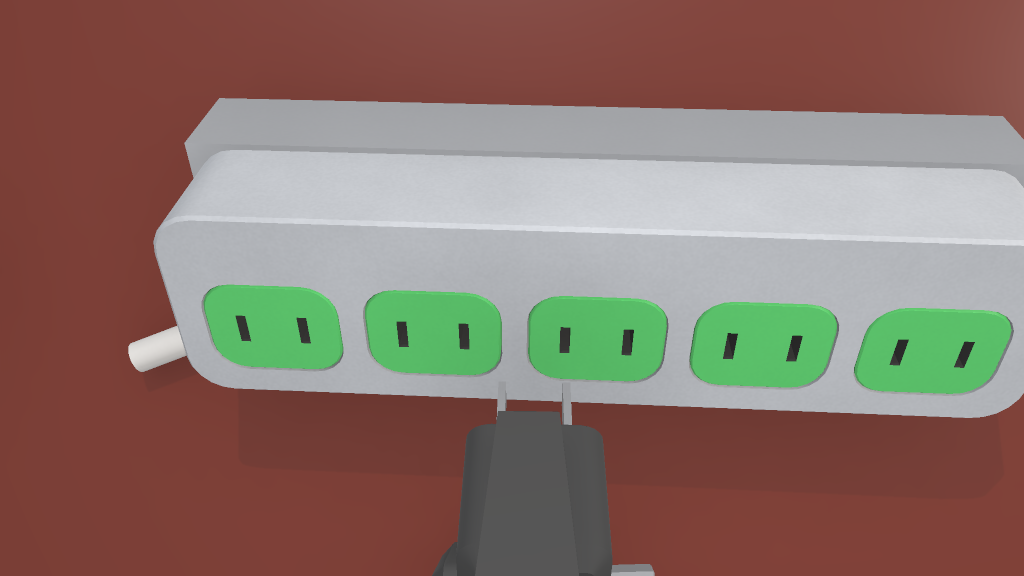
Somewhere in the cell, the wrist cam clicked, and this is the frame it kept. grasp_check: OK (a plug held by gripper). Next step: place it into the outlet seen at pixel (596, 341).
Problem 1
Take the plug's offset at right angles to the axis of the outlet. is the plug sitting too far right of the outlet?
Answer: no
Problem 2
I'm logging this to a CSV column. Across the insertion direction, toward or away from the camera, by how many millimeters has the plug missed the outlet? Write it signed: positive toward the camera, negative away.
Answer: -6
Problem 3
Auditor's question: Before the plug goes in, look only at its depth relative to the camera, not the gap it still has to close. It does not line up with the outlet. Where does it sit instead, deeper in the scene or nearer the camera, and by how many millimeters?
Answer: Deeper in the scene, 6 mm
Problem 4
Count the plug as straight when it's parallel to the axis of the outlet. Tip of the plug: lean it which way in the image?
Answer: Right
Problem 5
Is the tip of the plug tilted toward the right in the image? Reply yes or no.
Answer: no
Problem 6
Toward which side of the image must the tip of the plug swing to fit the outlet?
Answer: Right
